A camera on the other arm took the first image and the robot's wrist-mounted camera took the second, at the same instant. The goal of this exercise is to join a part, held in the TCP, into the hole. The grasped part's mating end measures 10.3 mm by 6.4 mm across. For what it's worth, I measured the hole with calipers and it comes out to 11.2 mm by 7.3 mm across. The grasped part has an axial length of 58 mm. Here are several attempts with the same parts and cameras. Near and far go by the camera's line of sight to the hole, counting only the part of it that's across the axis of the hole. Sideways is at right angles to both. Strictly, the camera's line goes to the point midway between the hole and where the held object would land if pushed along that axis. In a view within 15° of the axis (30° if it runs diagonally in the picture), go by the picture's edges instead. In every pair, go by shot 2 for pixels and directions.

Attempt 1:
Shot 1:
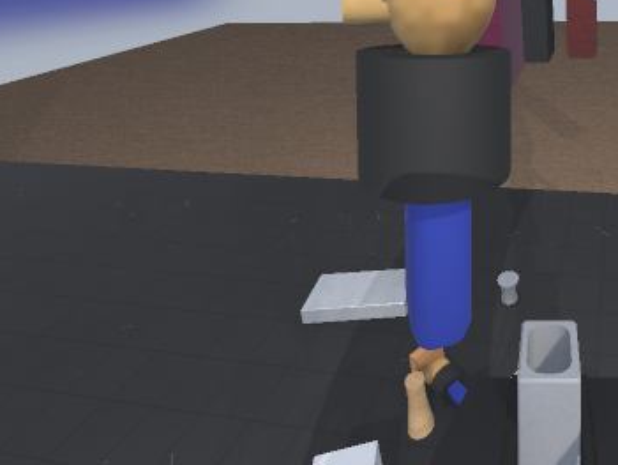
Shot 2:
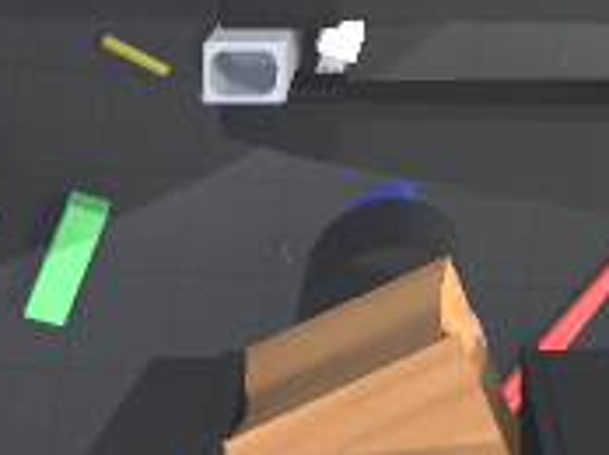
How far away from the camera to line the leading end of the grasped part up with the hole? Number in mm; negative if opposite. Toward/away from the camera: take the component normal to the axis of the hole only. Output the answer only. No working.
-7.0

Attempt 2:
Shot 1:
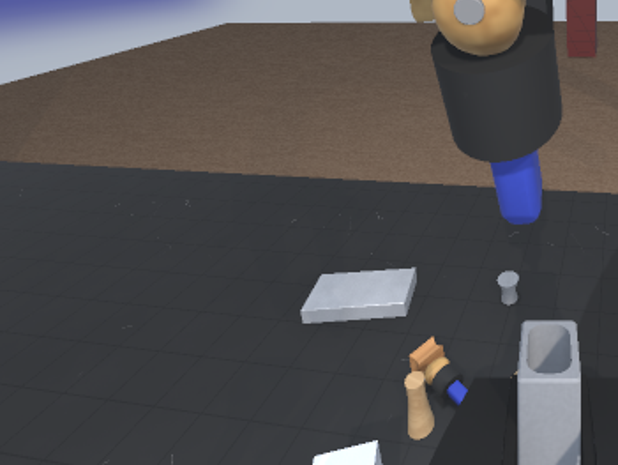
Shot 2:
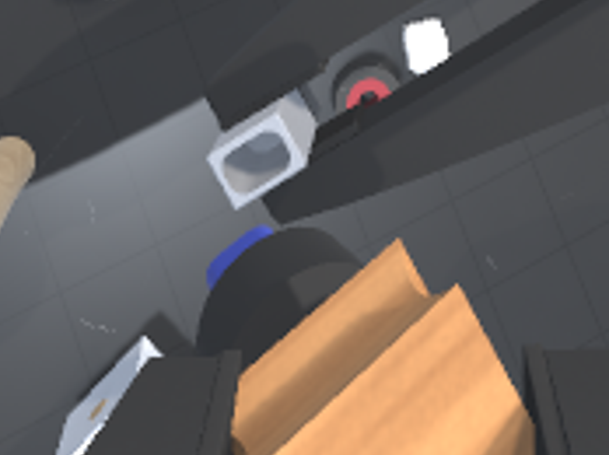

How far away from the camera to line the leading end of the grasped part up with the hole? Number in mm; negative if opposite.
-2.7

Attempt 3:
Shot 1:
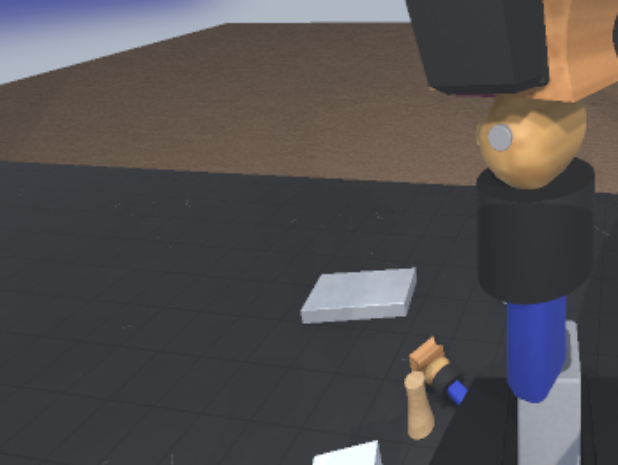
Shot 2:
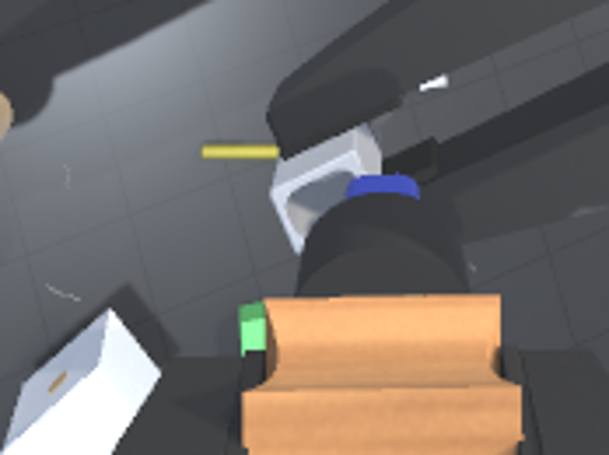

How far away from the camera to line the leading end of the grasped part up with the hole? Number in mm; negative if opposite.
2.4

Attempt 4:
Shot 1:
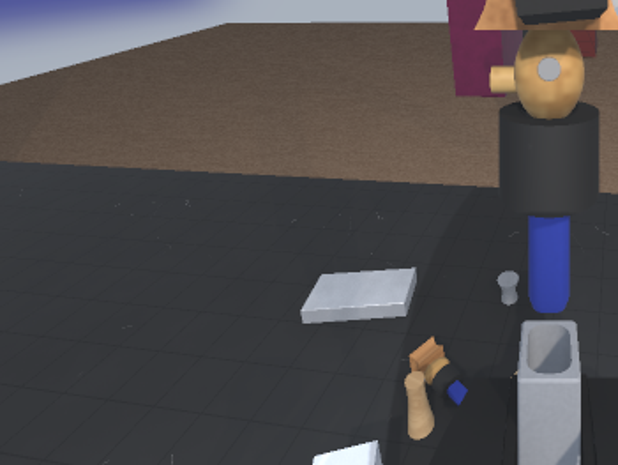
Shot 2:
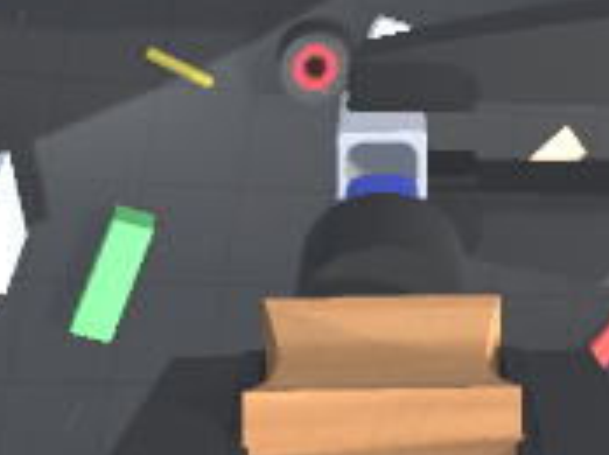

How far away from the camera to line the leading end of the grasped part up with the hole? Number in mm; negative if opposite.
0.0
